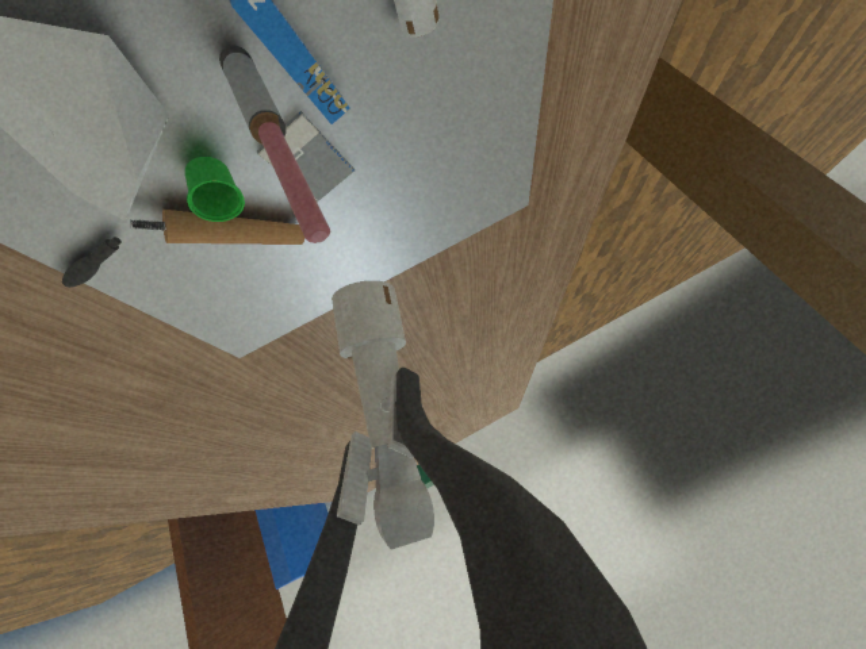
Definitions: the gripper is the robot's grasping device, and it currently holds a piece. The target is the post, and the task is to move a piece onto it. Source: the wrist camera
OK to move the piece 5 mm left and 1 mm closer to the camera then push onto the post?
No. Swing the piece's rear end 15° right and 8° closer to the camera, pivoting on its leading end. Then make that move, and push it straight on.

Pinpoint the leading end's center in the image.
(363, 294)

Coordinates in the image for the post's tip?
(319, 237)

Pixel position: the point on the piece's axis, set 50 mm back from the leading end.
(390, 442)

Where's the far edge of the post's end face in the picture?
(322, 241)

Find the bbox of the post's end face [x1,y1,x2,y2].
[311, 231, 327, 242]

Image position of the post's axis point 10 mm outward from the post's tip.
(328, 256)

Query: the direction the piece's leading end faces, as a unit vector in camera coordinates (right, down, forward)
[-0.22, -0.93, 0.30]

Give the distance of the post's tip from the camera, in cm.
14.9 cm

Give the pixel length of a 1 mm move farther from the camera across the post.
1.9

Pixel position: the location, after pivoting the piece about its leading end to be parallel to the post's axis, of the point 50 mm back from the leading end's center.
(429, 425)

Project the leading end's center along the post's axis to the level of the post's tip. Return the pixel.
(333, 234)
